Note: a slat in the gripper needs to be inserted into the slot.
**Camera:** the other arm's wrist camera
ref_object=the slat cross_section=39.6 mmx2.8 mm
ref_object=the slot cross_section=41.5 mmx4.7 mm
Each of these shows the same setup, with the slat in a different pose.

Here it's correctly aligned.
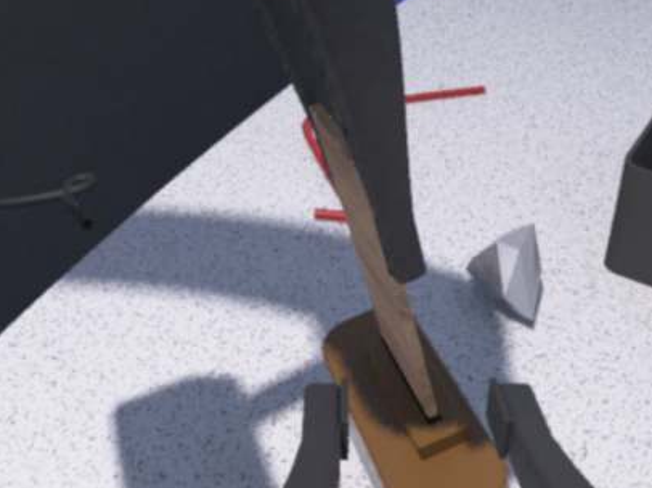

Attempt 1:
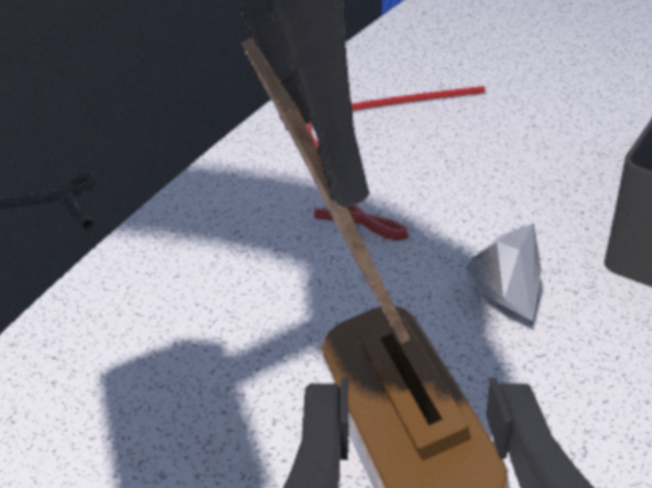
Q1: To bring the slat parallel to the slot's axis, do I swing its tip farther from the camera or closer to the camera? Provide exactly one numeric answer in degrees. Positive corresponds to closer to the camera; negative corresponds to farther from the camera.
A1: +6

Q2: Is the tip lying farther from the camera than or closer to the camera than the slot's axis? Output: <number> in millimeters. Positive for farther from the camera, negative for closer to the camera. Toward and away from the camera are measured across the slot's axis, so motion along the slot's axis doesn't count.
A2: +13.7

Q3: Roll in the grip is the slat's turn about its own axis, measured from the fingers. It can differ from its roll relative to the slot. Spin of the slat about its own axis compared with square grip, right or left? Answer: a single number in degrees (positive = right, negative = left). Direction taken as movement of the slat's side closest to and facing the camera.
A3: -1

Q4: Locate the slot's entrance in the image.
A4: (409, 376)

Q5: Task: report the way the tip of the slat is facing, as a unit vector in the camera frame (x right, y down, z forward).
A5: [0.35, 0.53, 0.77]

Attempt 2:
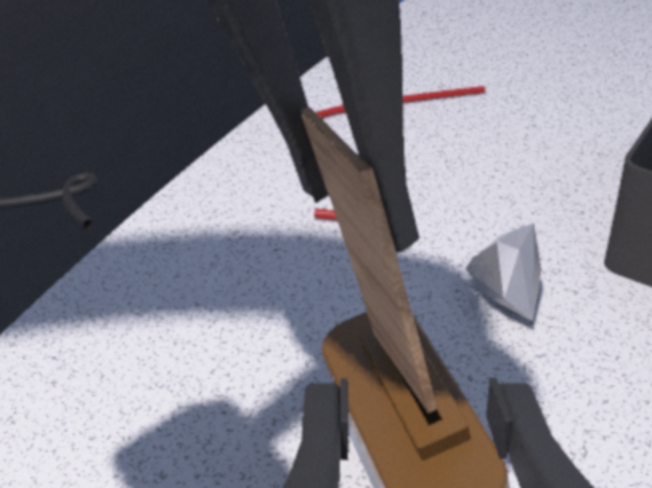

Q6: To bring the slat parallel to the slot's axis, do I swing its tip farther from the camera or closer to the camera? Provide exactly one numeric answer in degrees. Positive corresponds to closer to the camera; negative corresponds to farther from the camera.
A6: 0

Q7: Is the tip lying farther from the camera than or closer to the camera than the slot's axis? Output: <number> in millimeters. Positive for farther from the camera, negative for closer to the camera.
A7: +3.1

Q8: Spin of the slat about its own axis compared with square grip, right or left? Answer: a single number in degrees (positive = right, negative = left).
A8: -13

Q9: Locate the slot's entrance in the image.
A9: (409, 376)

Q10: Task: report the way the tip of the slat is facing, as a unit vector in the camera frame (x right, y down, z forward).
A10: [0.26, 0.65, 0.71]

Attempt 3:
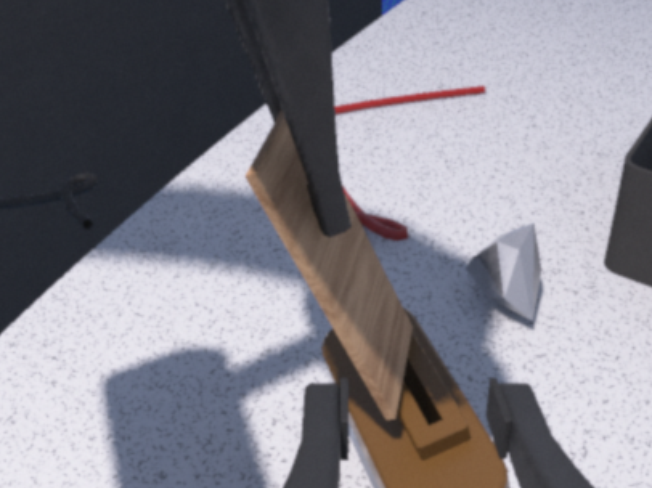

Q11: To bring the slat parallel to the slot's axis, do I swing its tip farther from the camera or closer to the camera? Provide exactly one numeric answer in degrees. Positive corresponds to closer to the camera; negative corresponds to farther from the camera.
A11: -8

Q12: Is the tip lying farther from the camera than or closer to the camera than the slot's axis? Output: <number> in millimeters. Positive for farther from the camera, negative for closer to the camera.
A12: -0.4

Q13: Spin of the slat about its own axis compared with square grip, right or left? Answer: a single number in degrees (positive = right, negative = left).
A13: -27

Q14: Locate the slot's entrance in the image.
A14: (409, 376)

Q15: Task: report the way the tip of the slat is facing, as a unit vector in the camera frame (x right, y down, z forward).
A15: [0.42, 0.69, 0.60]

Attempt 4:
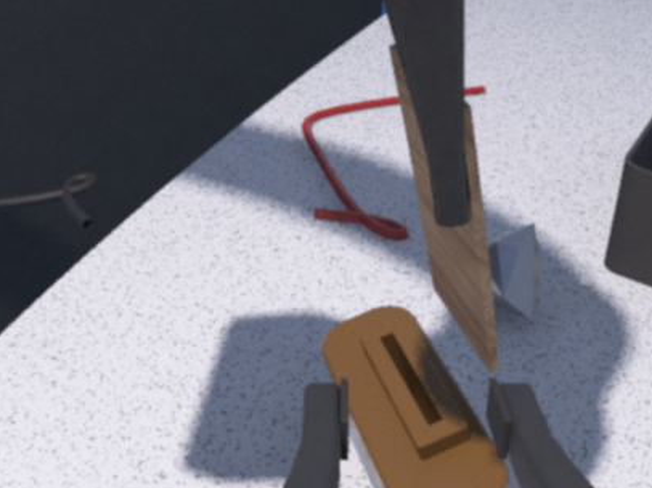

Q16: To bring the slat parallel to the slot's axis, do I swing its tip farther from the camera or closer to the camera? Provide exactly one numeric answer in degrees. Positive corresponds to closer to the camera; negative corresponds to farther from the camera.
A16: +1

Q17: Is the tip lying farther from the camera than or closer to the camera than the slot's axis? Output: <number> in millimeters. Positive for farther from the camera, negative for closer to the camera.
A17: +2.8

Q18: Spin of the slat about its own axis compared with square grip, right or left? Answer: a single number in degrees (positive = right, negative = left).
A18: +25

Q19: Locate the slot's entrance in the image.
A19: (409, 376)

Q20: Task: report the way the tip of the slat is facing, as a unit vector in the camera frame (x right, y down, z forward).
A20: [0.21, 0.64, 0.74]

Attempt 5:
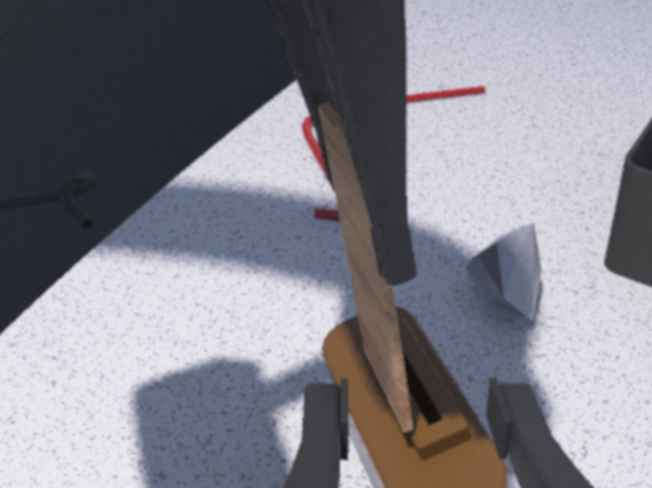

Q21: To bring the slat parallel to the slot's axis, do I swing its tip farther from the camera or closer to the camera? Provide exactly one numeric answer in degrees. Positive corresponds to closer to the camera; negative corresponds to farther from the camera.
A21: -6

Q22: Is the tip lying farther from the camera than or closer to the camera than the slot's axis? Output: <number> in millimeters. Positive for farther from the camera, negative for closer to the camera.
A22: -3.7

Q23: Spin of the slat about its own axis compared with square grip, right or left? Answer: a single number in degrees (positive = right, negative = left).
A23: 0

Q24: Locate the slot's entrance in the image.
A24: (409, 376)

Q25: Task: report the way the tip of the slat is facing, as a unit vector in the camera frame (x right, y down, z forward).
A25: [0.16, 0.74, 0.65]

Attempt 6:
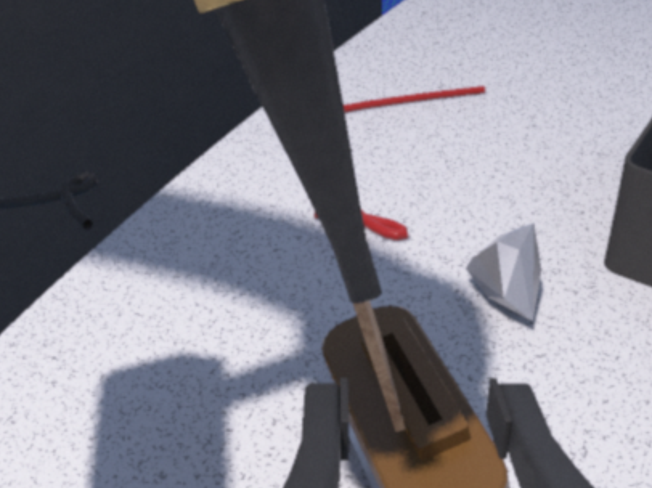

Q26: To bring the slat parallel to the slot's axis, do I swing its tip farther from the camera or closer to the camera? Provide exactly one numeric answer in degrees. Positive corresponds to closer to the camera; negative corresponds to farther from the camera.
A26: 0

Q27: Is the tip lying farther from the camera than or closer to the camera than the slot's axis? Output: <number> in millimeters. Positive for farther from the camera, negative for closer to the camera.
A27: -0.5

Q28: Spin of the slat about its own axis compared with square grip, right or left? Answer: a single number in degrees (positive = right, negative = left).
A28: 0

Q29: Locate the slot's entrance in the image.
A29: (409, 376)

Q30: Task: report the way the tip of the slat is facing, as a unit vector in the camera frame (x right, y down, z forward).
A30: [0.26, 0.65, 0.71]

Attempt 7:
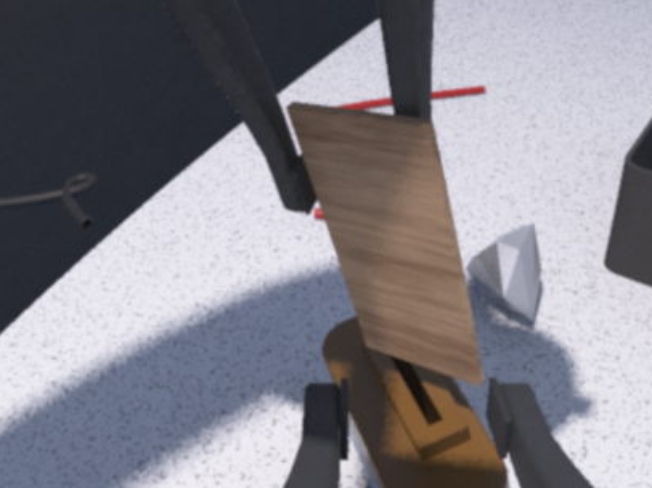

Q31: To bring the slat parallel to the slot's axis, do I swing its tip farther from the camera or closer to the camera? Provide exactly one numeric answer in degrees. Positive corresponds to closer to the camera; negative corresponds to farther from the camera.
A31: 0

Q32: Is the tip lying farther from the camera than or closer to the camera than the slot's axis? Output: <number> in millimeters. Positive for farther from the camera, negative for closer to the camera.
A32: -5.0

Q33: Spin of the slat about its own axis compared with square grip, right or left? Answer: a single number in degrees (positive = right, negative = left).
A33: -18

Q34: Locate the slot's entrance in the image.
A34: (409, 376)

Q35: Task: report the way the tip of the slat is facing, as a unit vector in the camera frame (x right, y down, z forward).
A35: [0.25, 0.65, 0.72]
